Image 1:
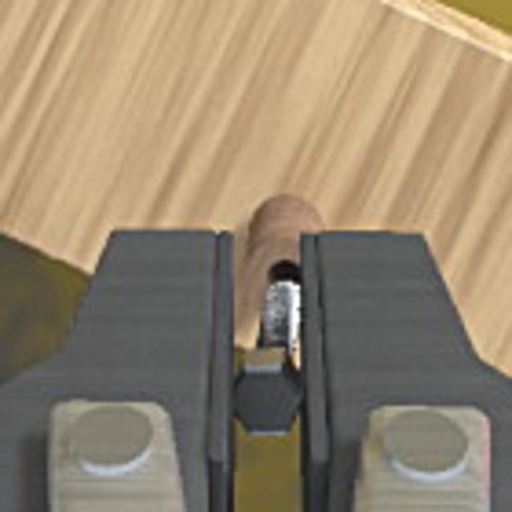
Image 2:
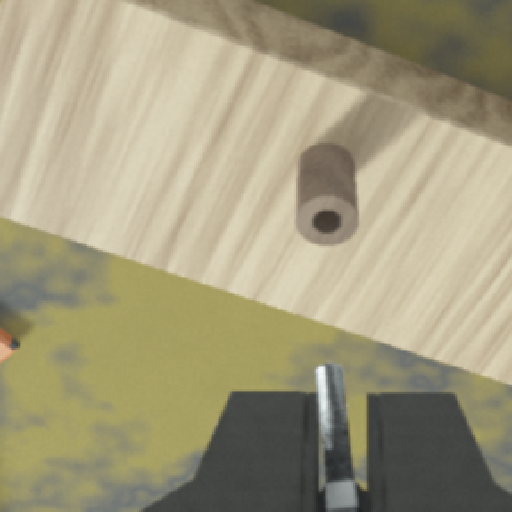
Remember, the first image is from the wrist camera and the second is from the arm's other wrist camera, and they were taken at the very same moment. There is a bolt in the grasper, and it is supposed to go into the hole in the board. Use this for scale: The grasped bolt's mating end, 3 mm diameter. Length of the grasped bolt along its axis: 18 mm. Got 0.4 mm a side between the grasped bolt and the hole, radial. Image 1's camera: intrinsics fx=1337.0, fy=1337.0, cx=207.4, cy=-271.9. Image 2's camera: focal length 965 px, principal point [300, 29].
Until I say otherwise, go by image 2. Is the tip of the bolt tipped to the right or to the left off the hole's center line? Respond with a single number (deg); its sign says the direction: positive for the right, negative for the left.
-4
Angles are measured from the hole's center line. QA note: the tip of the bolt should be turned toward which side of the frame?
Right
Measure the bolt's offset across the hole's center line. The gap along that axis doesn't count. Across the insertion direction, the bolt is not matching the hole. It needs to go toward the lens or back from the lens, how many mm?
Toward the lens, 6.1 mm.
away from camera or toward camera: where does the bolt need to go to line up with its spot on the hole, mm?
toward camera, 6.1 mm
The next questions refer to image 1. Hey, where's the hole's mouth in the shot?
[285, 279]
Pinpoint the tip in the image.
[284, 299]
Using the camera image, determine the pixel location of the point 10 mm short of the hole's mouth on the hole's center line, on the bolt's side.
[285, 327]
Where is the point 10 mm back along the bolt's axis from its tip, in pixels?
[274, 351]
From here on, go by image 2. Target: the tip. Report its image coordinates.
[329, 370]
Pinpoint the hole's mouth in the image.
[327, 221]
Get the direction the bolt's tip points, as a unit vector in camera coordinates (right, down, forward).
[-0.05, -0.50, 0.86]
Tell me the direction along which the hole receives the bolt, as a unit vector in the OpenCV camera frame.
[0.01, -0.46, 0.89]
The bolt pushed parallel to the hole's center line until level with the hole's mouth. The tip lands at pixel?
[327, 259]
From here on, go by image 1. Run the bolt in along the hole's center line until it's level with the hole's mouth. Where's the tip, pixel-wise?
[285, 215]
